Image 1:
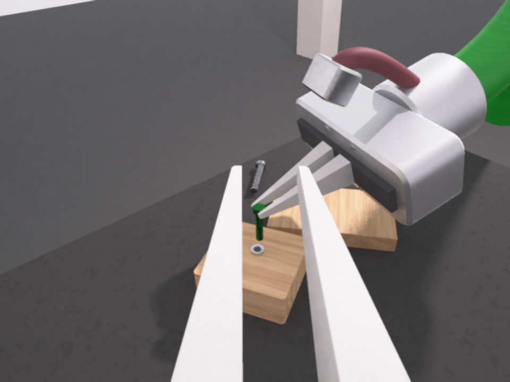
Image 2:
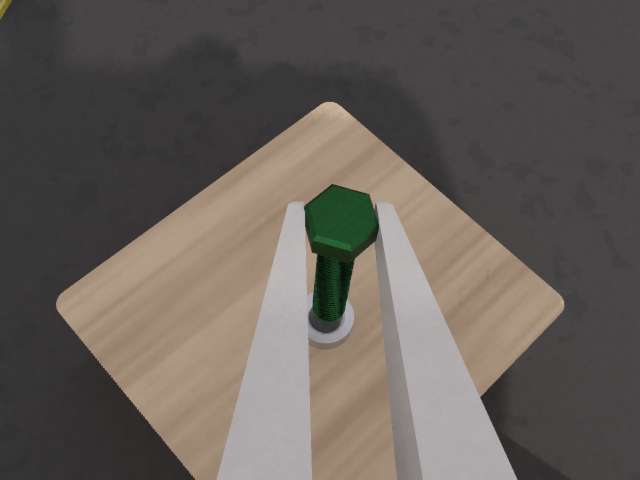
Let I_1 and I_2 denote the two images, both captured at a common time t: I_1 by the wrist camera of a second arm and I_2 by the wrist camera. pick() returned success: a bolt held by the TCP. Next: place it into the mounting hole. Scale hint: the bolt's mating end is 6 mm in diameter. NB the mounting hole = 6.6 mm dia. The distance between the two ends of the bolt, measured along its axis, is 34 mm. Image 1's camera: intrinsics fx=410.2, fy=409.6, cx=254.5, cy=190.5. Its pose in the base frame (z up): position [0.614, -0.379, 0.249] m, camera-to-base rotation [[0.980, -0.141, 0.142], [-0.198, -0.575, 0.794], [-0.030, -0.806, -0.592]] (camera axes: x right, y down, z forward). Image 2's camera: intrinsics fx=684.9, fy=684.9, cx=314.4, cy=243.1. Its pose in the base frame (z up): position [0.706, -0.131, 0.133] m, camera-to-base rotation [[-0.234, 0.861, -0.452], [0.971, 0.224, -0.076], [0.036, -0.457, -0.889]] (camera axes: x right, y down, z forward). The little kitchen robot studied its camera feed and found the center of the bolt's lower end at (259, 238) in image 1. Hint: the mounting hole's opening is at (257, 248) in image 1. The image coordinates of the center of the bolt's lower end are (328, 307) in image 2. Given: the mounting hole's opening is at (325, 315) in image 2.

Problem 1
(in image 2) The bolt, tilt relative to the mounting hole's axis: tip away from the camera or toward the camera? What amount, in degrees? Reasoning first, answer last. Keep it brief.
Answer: If it were straight, the bolt would be seen about 22° from end-on
It's seen about 22° from end-on
Its tail end leans 22 - 22 = 0°
Answer: 0 degrees
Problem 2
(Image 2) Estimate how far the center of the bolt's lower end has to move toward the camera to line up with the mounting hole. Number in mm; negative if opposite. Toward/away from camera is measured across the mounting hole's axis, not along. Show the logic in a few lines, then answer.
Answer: Image 2: tip at (328, 307), mounting hole at (325, 315)
Image 1: tip at (259, 238), mounting hole at (257, 248)
Let g be the gap along the axis, d the offset away from image 2's camera, and s the offset to the right in image 2
s ≈ 0.3 mm
In image 2 it looks 1.6 mm out along the axis: 0.36 g + 0.93 d = 1.6
In image 1 it looks 7.9 mm out along the axis: 0.72 g - 0.19 d + 0.67 s = 7.9
Solving: g = 10.1 mm, d = -2.2 mm
Answer: -2.2
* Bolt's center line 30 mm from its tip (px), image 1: (258, 210)
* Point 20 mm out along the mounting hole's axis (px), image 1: (256, 230)
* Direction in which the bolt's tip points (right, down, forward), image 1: [0.03, 0.81, 0.59]
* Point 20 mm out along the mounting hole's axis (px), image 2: (331, 272)
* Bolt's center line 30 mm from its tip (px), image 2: (340, 227)
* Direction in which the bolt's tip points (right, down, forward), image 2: [-0.04, 0.46, 0.89]
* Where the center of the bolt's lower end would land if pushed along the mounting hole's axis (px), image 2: (325, 327)
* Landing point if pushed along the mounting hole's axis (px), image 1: (260, 247)
